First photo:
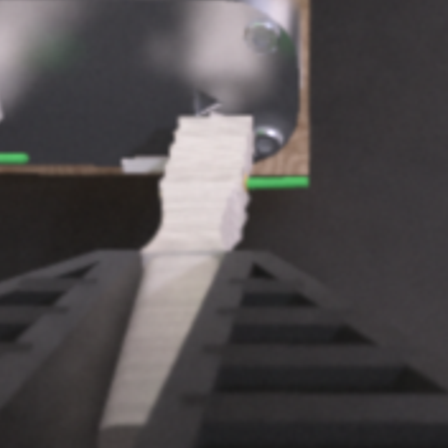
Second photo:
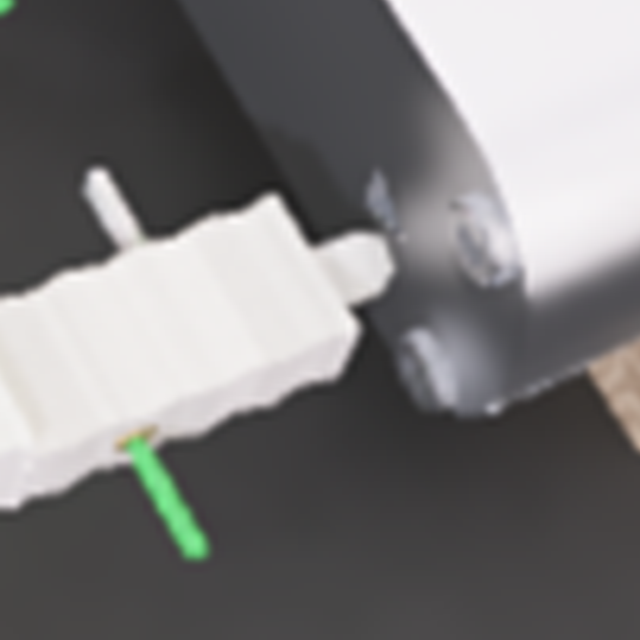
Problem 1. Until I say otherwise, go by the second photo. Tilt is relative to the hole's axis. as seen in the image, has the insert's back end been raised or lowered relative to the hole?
it's been raised.

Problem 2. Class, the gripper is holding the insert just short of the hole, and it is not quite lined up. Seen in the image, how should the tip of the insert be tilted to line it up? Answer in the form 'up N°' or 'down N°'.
up 2.2°

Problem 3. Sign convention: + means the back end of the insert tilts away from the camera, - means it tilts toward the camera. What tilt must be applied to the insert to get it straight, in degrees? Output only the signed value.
+7.2

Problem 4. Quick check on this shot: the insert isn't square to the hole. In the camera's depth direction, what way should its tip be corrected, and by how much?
Toward the camera, 7.2°

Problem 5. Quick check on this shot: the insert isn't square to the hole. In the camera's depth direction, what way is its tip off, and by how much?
Away from the camera, 7.2°

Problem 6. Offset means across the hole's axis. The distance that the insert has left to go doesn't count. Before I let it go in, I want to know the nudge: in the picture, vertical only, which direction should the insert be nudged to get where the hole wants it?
Up

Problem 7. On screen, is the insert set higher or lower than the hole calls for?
lower

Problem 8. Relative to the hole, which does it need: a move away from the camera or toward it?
toward

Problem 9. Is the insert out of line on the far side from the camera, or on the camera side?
On the far side from the camera, 1.4 mm.

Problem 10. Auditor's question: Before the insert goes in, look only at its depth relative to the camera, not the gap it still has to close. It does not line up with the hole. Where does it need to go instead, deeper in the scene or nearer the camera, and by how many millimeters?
Nearer the camera, 1.4 mm
